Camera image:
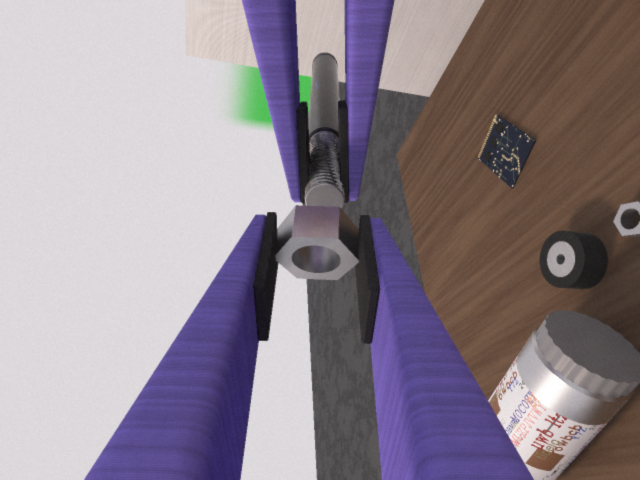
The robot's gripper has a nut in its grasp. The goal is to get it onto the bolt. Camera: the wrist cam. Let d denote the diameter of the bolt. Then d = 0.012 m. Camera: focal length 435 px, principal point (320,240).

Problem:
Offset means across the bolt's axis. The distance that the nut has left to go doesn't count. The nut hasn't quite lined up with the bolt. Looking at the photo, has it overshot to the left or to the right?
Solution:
It has overshot to the left.
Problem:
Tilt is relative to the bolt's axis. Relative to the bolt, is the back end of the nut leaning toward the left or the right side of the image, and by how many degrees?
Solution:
Toward the left side, 3 degrees
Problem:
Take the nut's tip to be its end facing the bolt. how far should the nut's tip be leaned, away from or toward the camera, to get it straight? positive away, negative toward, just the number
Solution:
+17°
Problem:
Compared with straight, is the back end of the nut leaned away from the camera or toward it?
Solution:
Away from the camera
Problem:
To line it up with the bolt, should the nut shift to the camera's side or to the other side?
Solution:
the camera's side
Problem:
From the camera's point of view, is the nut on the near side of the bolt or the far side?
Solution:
The far side.
